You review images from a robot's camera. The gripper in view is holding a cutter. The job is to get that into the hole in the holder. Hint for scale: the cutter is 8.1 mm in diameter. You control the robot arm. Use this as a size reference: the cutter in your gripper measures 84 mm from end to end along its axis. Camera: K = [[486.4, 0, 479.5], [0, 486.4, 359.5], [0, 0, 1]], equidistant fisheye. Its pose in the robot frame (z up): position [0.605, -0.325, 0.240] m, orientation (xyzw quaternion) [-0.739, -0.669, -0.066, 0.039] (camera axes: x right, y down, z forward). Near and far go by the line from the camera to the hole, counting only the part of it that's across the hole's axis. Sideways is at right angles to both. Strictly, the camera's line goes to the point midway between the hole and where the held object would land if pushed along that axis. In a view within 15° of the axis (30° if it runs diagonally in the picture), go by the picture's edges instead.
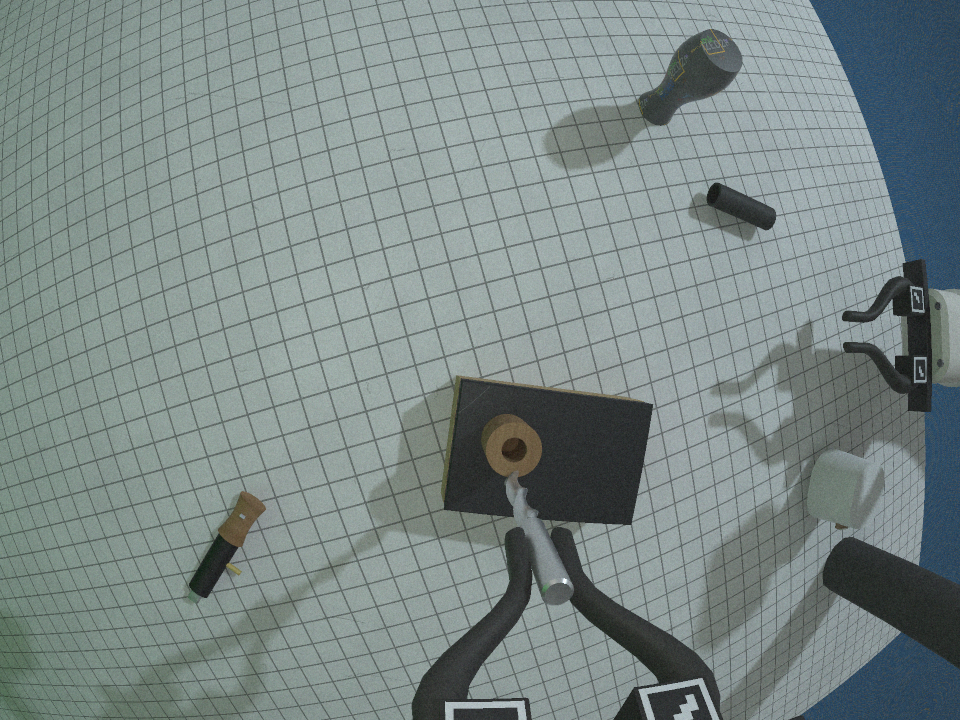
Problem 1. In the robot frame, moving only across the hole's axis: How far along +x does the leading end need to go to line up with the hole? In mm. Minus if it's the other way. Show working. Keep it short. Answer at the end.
Move right ≈ 6.6 mm, along [-0.42, 0.90, 0.06]
Move to the far side ≈ -9.2 mm, along [0.91, 0.42, 0.05]
x: 6.6 × -0.42 + -9.2 × 0.91 = -11.1 mm
=> -11.1
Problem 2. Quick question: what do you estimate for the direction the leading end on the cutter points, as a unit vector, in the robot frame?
[-0.06, 0.09, -0.99]
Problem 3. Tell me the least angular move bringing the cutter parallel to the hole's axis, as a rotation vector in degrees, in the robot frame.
[-1, -5, 0]
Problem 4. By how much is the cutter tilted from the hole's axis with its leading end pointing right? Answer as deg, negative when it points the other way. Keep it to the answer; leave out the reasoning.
2
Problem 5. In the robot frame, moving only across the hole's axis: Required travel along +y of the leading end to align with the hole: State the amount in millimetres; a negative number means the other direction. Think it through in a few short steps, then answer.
Move right ≈ 6.6 mm, along [-0.42, 0.90, 0.06]
Move to the far side ≈ -9.2 mm, along [0.91, 0.42, 0.05]
y: 6.6 × 0.9 + -9.2 × 0.42 = 2.1 mm
=> 2.1
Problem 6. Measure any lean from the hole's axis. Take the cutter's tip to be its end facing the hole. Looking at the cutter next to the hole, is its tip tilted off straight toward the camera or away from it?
Its tip is tilted off toward the camera.
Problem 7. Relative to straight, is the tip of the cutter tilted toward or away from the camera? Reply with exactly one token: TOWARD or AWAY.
TOWARD
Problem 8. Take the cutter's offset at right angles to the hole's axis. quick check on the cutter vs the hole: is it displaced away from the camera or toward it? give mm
away from the camera, 9.2 mm
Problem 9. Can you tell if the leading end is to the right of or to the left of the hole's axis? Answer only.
left
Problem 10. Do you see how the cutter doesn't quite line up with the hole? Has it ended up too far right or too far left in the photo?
It's ended up too far left.
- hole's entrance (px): x=514, y=450
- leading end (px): x=511, y=478
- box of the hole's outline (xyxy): [501, 437, 526, 462]
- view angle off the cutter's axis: 21°
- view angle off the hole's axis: 14°
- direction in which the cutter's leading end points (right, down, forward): [-0.07, -0.10, 0.99]
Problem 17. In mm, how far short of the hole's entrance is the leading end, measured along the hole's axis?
Hard to tell from nearly end-on: roughly 0 to 4 mm. A side view would help.
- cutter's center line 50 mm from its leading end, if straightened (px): x=534, y=520
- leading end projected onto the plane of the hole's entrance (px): x=511, y=477
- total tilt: 5°
